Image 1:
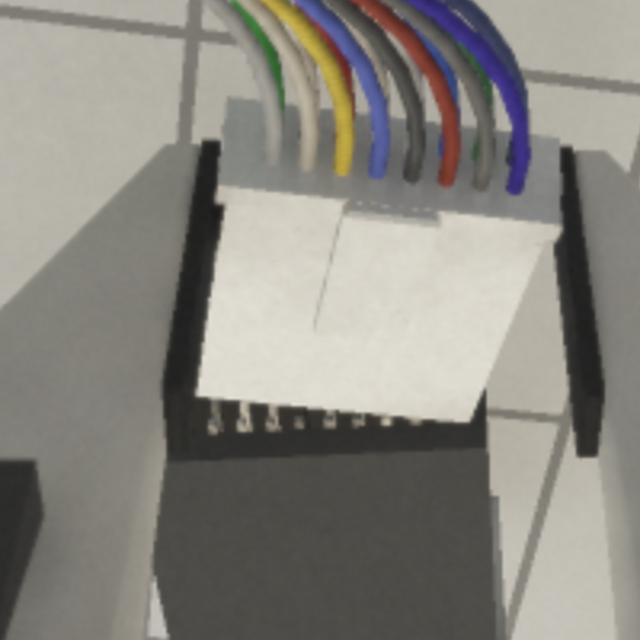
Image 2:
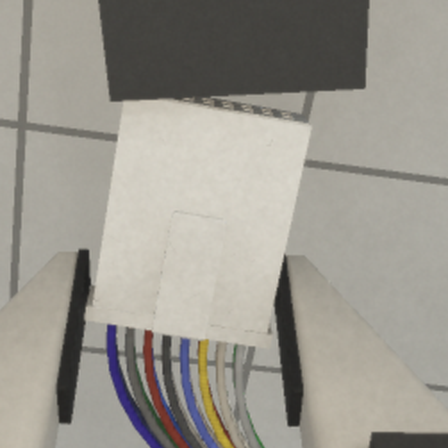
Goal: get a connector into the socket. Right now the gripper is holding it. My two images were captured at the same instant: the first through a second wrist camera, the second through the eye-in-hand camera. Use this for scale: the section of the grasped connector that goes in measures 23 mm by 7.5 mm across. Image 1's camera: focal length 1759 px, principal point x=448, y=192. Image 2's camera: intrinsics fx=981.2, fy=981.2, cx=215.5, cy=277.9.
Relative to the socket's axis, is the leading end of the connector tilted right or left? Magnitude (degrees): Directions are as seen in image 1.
Left, 11°

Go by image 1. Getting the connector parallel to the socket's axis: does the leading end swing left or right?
Right

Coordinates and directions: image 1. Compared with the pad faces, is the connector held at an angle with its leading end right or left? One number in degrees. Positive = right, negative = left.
-9

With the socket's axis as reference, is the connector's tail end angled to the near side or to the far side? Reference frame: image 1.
Near side

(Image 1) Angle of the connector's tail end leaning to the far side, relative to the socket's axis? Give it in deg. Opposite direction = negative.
-18

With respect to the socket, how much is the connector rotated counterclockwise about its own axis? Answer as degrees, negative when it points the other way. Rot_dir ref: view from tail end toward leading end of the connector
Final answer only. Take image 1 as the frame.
0

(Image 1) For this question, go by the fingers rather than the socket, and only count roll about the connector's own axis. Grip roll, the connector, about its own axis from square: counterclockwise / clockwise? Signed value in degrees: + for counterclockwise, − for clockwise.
-1

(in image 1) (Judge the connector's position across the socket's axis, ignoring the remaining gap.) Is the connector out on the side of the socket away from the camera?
No

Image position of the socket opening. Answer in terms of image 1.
x=312, y=395

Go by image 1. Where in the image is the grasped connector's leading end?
x=334, y=372

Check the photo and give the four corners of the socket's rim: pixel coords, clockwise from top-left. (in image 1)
x=181, y=369, x=447, y=357, x=449, y=422, x=172, y=434

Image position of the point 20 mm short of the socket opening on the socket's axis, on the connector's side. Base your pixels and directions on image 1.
x=289, y=213

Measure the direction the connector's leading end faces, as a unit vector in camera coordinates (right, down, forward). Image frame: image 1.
[-0.19, 0.59, 0.79]

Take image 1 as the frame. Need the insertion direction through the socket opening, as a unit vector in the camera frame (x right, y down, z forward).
[0.04, 0.79, 0.61]

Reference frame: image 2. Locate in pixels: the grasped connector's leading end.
x=218, y=103

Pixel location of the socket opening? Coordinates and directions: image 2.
x=235, y=70

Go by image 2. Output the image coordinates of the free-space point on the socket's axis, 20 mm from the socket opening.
x=240, y=209

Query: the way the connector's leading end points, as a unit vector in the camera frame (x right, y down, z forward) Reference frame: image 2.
[0.18, -0.93, -0.32]

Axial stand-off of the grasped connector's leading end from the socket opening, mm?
3.7 mm

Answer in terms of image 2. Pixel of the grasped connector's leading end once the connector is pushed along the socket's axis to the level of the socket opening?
x=216, y=75

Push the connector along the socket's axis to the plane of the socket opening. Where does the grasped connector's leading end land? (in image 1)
x=338, y=403

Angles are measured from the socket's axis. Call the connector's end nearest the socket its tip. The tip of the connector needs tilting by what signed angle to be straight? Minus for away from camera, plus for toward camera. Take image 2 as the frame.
+16°

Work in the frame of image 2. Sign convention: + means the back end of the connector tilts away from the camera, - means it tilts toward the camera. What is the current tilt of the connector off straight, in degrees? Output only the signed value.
-16

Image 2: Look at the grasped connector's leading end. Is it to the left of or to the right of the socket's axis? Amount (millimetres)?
Left, 2.3 mm

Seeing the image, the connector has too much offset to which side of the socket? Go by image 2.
The left
